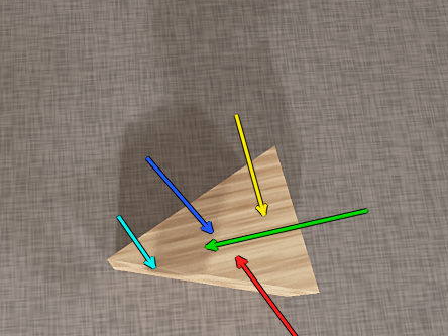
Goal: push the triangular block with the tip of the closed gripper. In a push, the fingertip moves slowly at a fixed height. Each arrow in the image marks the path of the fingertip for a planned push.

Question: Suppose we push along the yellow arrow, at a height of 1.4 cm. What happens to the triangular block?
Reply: It slides, and turns clockwise by about 40° (seen from above).
